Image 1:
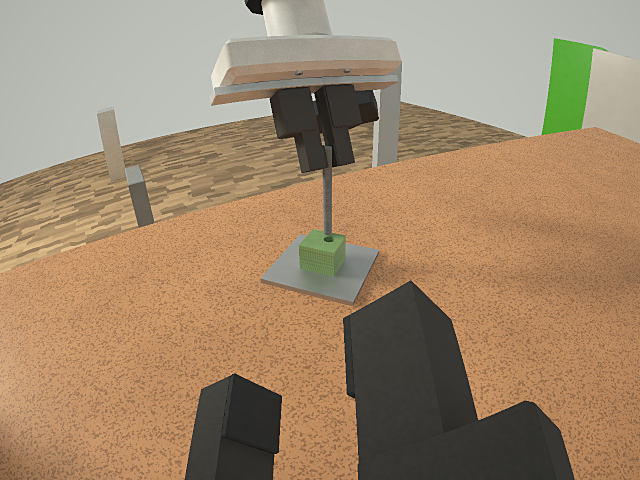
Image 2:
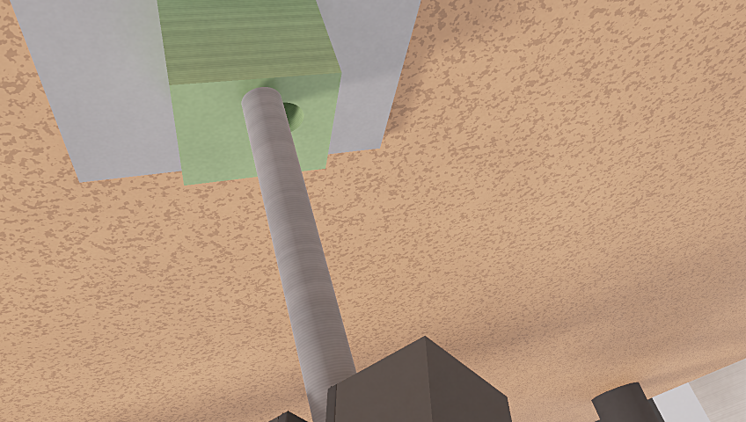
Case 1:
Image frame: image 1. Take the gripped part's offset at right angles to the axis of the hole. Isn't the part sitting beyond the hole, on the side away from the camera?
Yes
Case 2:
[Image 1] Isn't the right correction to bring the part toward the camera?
Yes
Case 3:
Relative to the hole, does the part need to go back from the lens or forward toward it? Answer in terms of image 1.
Forward toward the lens, 6.9 mm.
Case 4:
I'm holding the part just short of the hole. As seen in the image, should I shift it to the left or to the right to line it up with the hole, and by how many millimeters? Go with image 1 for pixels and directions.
To the right, 1.1 mm
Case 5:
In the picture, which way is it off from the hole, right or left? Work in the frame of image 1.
left
